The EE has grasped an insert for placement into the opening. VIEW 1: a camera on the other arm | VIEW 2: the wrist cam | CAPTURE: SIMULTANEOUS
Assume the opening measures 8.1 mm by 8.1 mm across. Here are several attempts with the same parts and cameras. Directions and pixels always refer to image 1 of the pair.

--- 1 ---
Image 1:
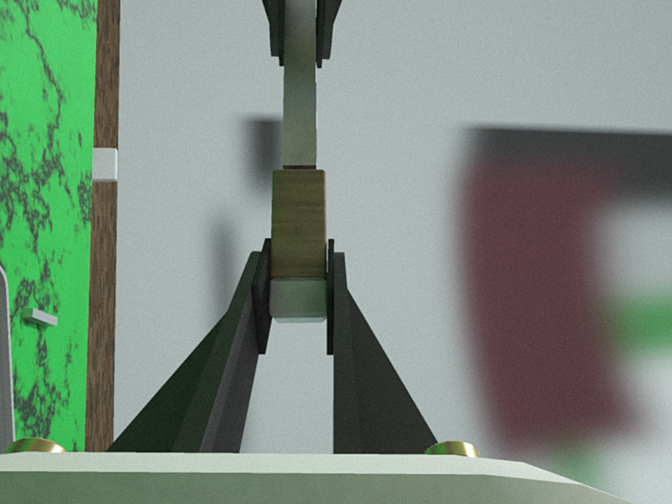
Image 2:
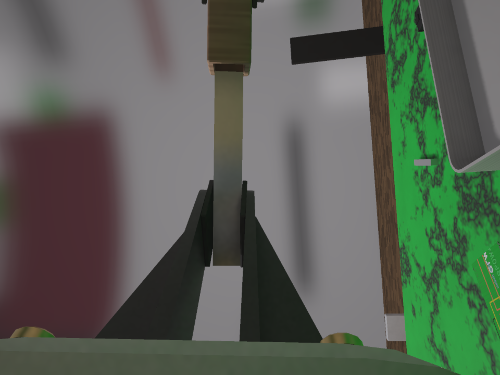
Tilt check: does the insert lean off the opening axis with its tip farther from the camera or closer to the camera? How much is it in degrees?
0 degrees
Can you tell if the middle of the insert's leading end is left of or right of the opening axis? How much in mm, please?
0.0 mm
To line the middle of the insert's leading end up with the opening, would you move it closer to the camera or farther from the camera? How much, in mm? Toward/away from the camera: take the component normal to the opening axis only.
0.0 mm

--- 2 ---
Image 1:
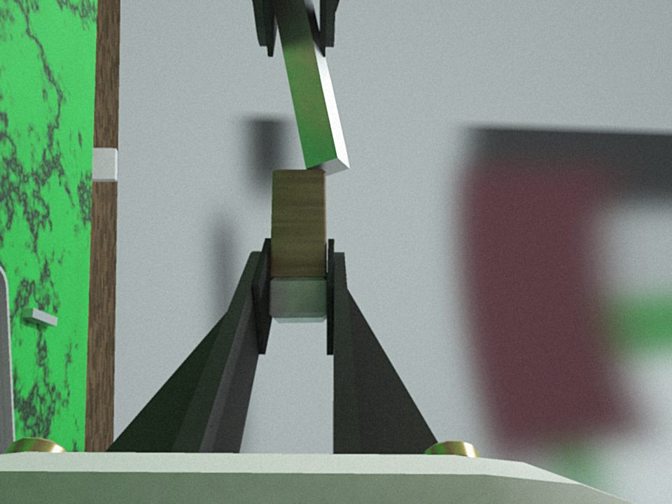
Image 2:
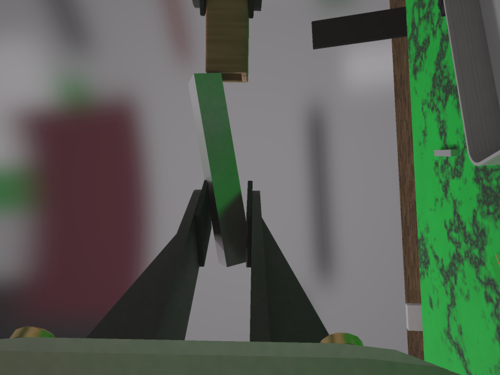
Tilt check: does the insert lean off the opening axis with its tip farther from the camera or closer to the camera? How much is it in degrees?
3 degrees farther
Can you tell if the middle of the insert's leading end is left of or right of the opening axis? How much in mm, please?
6.4 mm right
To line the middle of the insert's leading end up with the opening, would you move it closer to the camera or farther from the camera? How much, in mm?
3.5 mm farther
